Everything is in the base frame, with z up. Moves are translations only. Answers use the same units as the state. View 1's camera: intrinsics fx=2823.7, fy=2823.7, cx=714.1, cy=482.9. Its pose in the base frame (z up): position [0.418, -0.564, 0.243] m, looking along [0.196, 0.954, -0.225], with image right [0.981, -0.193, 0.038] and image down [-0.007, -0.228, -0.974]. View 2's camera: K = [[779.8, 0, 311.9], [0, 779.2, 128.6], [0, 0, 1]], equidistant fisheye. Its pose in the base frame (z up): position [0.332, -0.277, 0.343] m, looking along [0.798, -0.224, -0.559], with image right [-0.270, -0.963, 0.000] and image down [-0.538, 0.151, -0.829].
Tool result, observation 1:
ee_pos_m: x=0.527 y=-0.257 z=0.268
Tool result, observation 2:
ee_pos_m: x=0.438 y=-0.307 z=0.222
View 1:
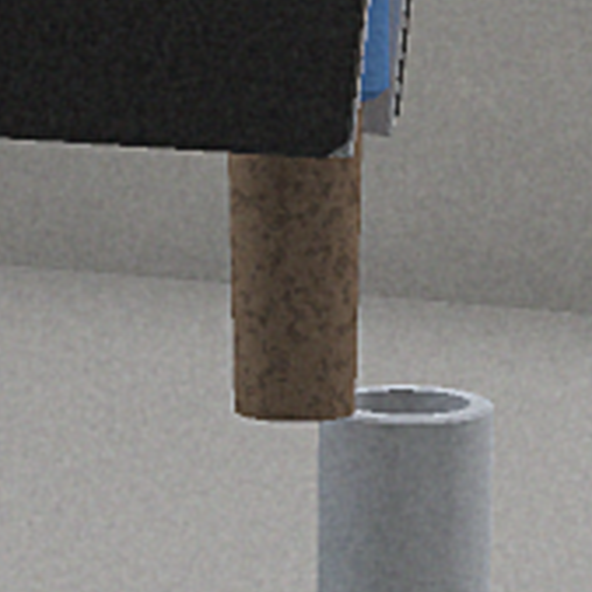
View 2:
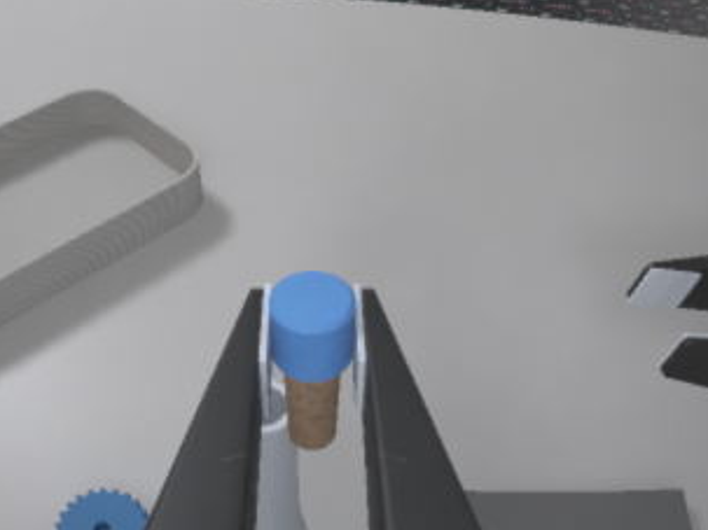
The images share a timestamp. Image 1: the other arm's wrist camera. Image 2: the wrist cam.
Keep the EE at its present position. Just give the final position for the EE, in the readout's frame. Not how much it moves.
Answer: x=0.438 y=-0.307 z=0.222
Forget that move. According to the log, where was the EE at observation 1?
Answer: x=0.527 y=-0.257 z=0.268
